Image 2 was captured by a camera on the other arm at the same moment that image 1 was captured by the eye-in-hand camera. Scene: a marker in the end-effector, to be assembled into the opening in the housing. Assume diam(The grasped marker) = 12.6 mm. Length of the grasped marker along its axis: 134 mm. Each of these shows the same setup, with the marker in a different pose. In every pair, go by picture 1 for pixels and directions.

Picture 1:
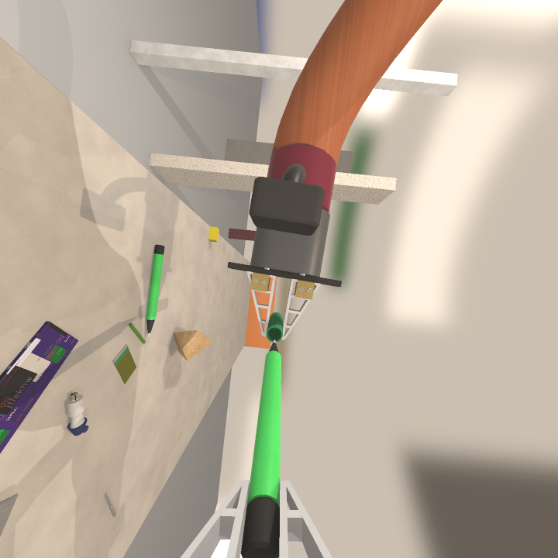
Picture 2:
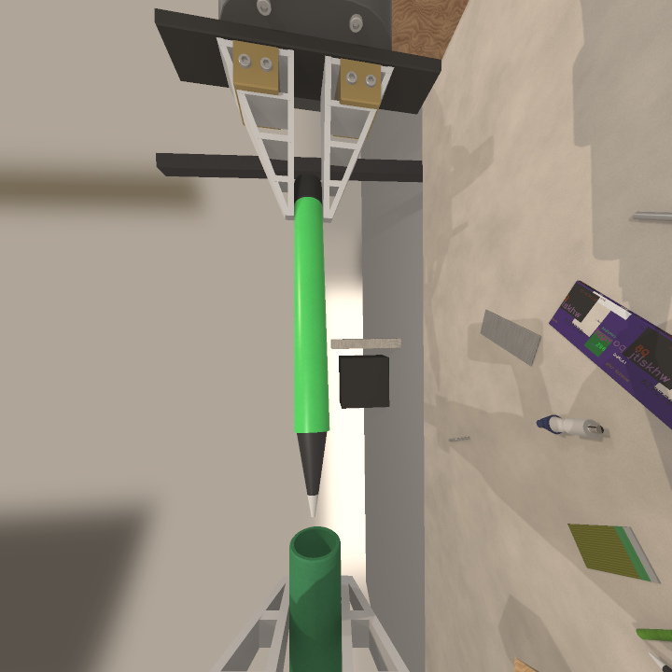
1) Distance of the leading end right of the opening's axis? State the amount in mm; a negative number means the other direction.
1
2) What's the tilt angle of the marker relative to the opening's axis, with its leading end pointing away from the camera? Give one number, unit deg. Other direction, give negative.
-11.1
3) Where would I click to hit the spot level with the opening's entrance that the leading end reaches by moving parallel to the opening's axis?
[274, 338]

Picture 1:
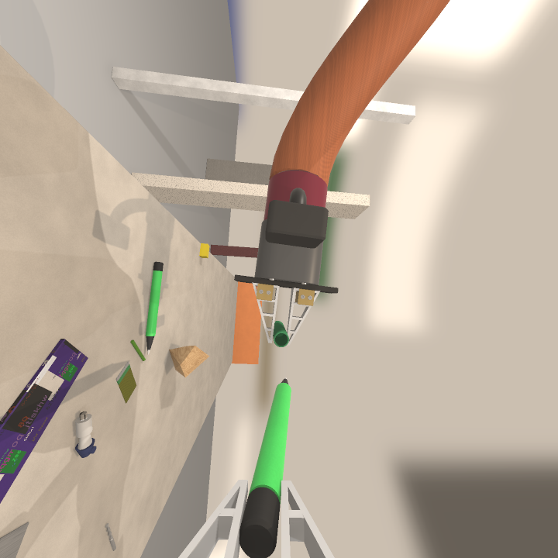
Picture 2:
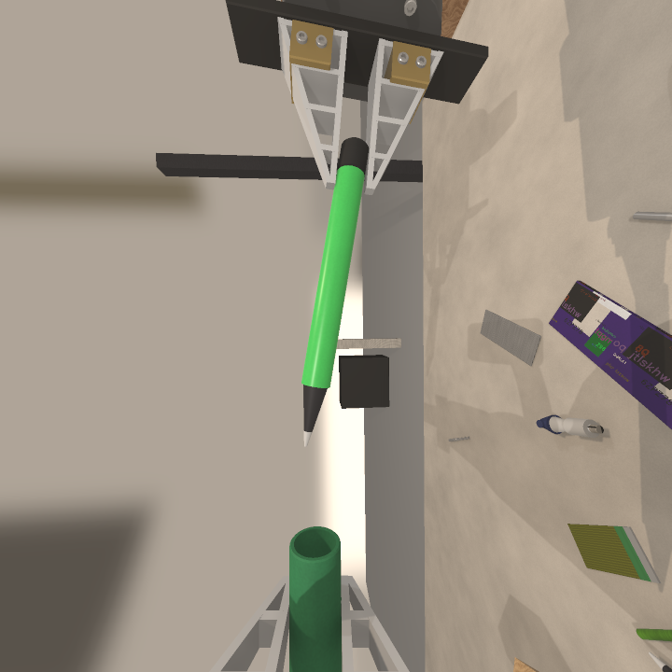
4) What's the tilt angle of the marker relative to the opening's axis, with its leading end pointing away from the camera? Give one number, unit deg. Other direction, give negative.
5.3
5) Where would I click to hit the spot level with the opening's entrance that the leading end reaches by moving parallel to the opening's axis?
[283, 369]

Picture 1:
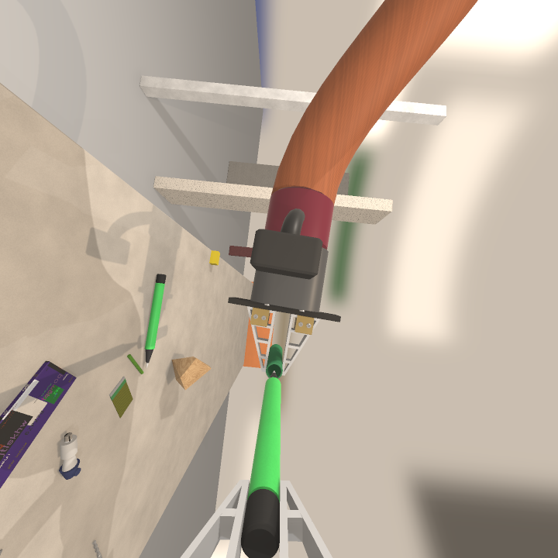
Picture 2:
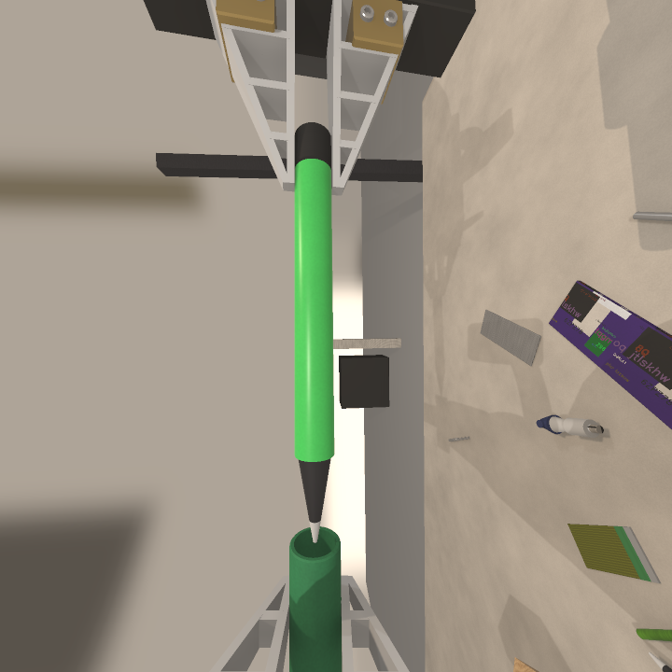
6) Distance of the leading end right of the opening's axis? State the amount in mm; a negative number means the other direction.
0
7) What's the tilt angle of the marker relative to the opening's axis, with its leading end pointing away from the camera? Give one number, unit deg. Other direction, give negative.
0.0
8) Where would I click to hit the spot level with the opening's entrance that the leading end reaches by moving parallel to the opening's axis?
[274, 371]
